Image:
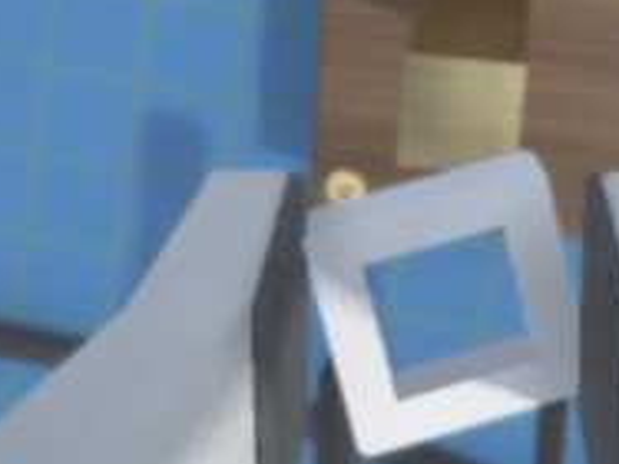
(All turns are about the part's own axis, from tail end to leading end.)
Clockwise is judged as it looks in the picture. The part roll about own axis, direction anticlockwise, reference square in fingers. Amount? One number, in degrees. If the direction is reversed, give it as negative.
14
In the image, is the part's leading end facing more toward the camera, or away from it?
Away
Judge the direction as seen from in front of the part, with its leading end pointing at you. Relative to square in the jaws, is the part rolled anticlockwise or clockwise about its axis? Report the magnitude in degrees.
14° clockwise
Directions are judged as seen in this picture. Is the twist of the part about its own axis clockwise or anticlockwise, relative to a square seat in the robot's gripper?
Anticlockwise
